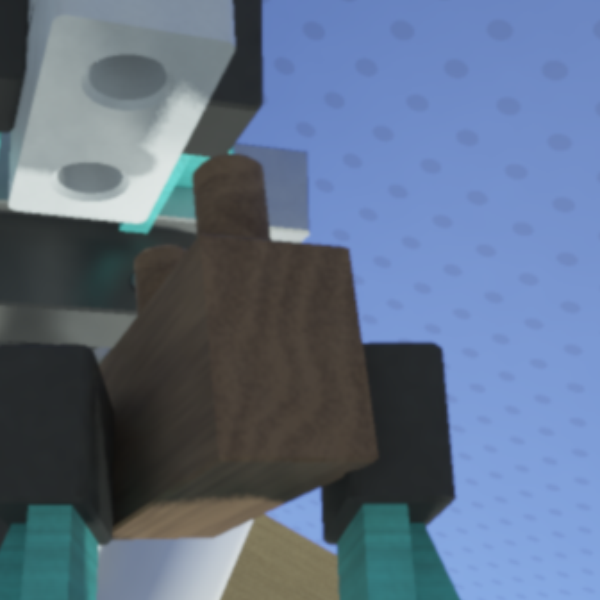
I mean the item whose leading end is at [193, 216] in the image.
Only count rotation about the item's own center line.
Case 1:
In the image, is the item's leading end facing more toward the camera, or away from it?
away
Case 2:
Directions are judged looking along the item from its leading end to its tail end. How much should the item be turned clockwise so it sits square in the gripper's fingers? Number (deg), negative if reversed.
+21
